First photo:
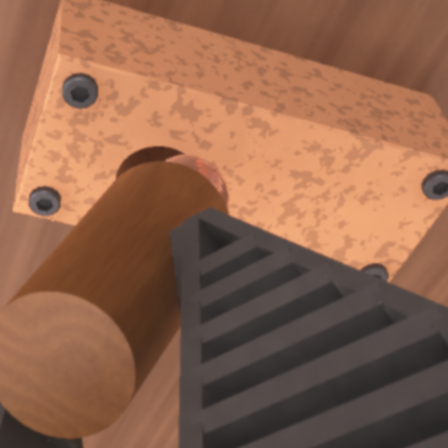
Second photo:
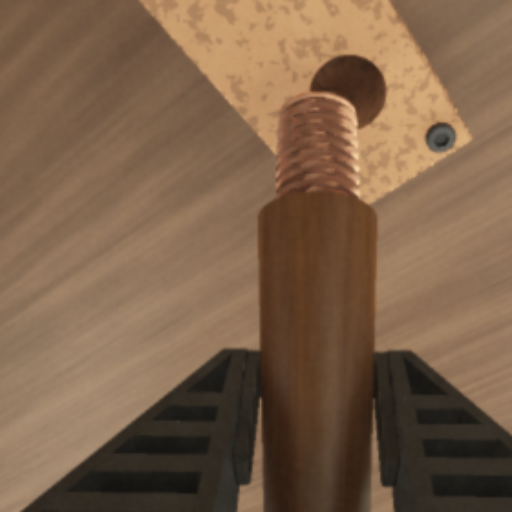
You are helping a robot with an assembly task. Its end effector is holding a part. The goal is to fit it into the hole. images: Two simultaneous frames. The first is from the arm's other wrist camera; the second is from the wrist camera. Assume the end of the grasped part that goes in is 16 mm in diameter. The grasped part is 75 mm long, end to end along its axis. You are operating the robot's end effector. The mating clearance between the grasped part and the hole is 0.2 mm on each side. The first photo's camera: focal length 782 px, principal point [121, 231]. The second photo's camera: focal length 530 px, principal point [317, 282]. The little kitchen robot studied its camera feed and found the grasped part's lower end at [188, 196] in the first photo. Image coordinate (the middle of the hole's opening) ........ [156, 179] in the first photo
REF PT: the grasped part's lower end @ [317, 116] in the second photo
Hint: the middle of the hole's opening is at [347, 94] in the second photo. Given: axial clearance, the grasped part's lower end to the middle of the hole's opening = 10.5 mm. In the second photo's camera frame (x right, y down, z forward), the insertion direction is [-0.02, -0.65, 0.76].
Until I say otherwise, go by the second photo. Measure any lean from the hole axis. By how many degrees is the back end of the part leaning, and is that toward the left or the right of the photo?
4°, toward the left.
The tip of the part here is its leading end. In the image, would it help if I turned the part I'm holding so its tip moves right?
No
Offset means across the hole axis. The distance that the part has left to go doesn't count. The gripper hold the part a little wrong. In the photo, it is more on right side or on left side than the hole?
Left side
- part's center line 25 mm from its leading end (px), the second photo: [317, 231]
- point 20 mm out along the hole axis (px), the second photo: [354, 135]
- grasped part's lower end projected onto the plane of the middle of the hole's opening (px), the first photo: [183, 163]
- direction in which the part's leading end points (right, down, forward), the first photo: [0.25, -0.26, 0.93]
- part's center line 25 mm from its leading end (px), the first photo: [160, 231]
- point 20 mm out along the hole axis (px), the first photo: [162, 246]
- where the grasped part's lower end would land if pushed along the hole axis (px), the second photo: [316, 96]
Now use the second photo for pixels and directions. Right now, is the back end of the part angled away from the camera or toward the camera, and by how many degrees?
Away from the camera, 29 degrees
